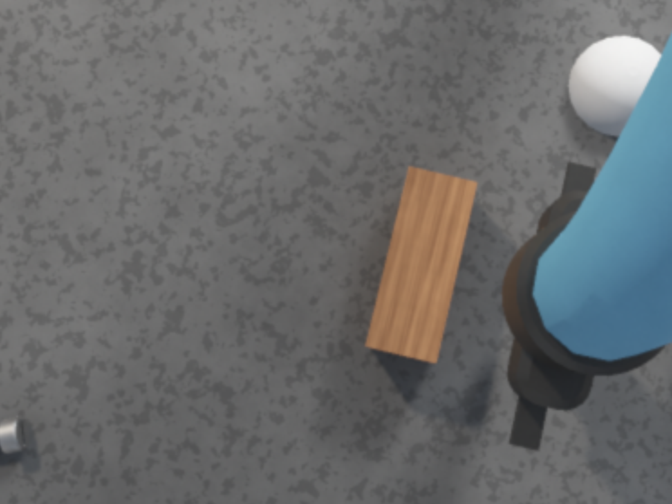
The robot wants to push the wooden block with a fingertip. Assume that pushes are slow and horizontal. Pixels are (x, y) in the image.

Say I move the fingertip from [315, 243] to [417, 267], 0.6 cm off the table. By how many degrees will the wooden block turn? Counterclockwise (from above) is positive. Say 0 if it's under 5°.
0
